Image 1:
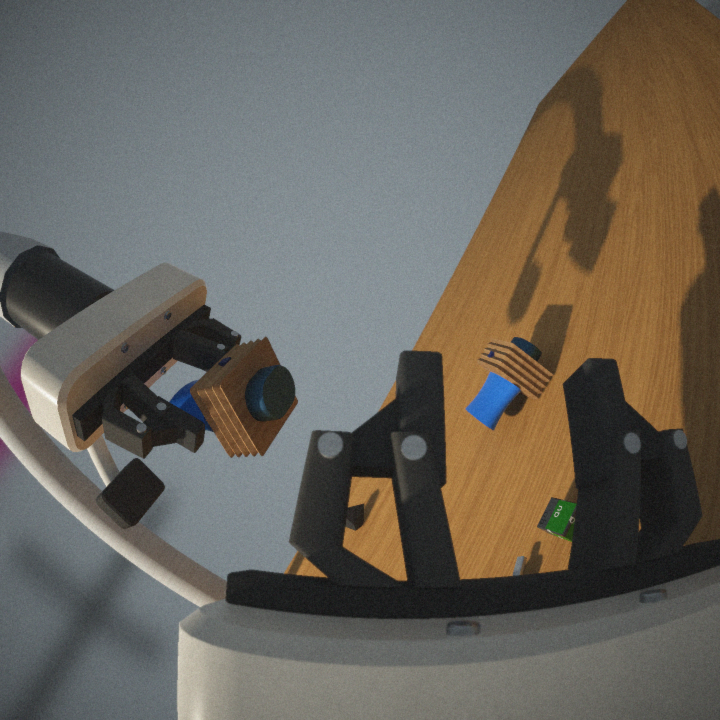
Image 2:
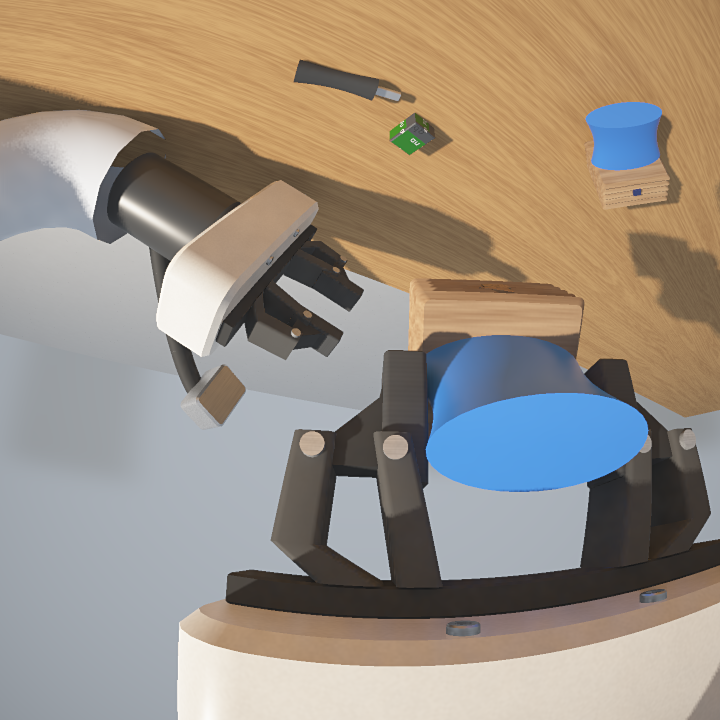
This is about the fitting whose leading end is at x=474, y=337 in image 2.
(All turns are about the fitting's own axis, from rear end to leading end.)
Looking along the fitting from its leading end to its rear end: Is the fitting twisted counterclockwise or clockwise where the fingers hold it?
Clockwise
